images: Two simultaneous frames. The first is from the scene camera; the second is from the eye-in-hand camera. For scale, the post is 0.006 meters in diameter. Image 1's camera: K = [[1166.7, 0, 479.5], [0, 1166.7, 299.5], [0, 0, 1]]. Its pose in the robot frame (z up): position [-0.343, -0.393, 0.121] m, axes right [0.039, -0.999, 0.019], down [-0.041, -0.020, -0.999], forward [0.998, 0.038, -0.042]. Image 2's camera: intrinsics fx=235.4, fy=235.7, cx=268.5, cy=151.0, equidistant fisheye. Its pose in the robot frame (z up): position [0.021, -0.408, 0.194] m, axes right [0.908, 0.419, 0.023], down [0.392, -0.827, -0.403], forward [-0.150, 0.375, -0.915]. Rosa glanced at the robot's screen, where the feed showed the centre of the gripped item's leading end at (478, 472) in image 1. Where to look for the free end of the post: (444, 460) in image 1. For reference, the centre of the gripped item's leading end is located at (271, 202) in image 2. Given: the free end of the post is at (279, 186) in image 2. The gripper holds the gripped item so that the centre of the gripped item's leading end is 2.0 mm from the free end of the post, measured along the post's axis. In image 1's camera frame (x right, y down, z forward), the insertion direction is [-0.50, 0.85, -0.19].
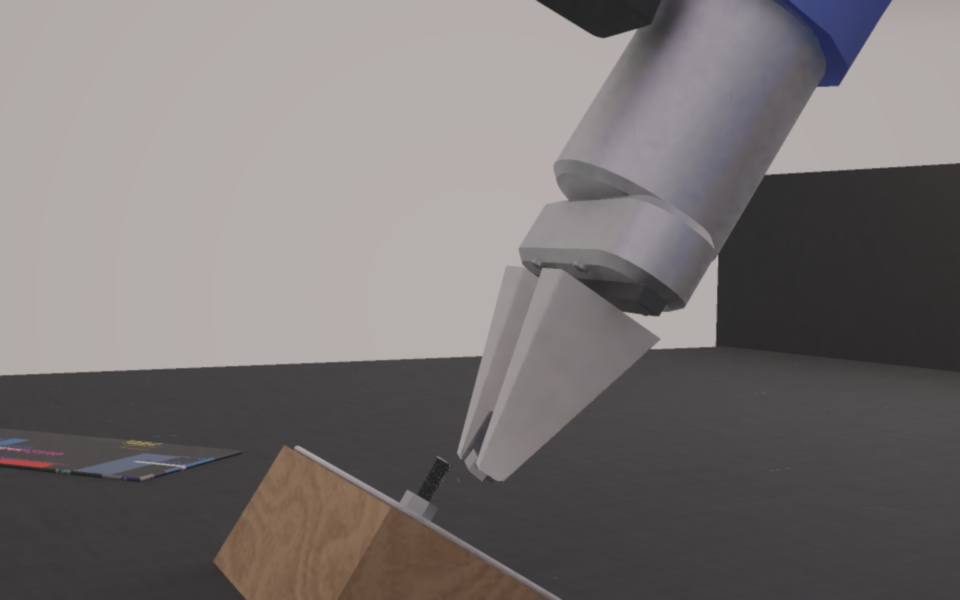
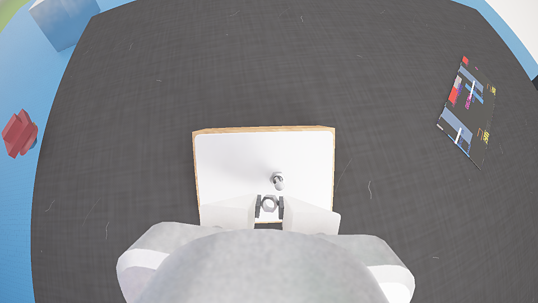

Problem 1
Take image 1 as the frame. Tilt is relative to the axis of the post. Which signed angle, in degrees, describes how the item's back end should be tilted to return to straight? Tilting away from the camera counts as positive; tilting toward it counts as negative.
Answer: +20°
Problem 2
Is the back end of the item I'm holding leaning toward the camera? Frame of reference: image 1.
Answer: Yes.
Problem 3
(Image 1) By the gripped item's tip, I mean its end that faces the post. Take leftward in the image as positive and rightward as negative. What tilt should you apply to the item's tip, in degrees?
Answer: -7°
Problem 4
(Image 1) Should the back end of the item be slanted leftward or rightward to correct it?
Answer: It should be slanted leftward.
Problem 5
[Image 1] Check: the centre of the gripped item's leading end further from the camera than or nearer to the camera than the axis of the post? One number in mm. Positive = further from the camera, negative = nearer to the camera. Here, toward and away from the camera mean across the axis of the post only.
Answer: -0.8
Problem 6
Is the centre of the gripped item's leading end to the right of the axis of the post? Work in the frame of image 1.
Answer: Yes
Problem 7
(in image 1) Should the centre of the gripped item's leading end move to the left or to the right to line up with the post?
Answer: Left
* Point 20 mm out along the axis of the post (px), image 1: (477, 405)
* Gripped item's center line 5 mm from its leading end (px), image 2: (268, 204)
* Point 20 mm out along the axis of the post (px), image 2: (282, 197)
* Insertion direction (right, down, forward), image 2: [-0.04, -0.15, 0.99]
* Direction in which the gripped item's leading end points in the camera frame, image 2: [0.31, -0.11, 0.94]
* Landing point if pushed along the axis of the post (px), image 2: (271, 200)
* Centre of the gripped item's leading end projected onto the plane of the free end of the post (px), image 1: (474, 478)
